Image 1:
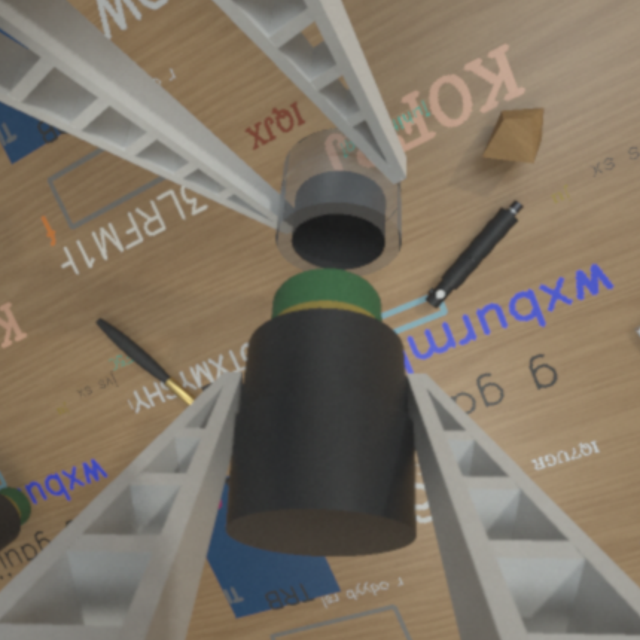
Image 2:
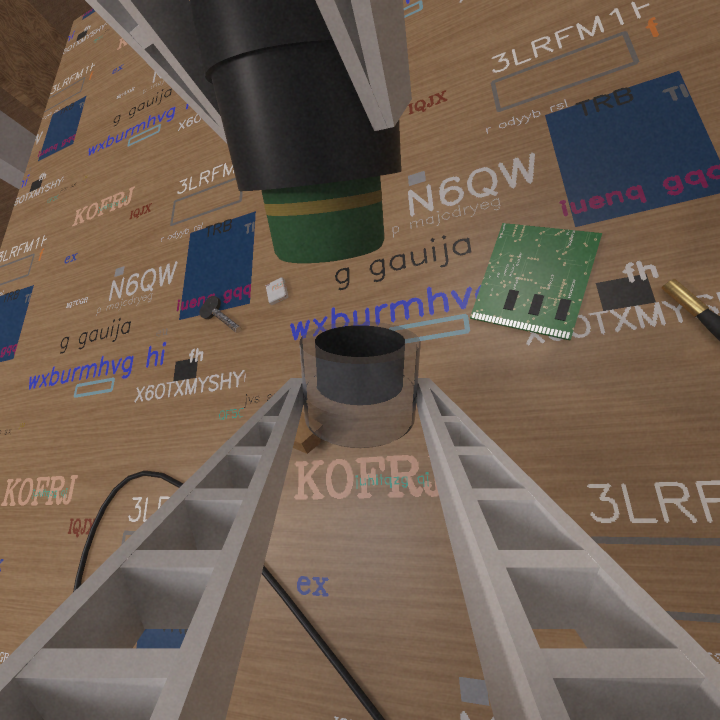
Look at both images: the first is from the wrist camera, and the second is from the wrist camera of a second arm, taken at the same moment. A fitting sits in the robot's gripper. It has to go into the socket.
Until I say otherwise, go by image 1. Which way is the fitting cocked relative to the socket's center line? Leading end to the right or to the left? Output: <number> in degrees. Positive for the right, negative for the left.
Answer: -1.5
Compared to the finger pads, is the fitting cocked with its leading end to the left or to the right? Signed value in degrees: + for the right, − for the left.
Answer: +1.1
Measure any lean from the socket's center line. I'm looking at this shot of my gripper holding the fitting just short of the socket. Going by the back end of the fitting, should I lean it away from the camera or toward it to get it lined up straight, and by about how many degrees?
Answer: Away from the camera, 7.8°
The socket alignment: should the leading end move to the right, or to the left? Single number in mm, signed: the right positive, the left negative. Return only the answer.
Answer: +2
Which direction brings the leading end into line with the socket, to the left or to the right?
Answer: Right
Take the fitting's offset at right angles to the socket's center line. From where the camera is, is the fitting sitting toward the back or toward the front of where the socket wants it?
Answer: front
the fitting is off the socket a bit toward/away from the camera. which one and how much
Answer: toward, 15 mm
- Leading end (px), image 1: (326, 302)
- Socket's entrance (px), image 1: (338, 244)
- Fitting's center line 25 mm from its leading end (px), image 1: (324, 385)
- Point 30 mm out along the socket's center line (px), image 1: (333, 329)
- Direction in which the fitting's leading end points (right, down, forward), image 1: [0.04, -0.84, 0.55]
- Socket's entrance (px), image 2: (360, 339)
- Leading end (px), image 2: (330, 249)
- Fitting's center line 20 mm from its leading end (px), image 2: (318, 163)
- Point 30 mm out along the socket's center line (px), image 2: (360, 244)
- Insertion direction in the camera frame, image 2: [0.00, 0.92, 0.40]
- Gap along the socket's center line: 30 mm
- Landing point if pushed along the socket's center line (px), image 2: (333, 355)
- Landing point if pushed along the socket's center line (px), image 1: (332, 211)
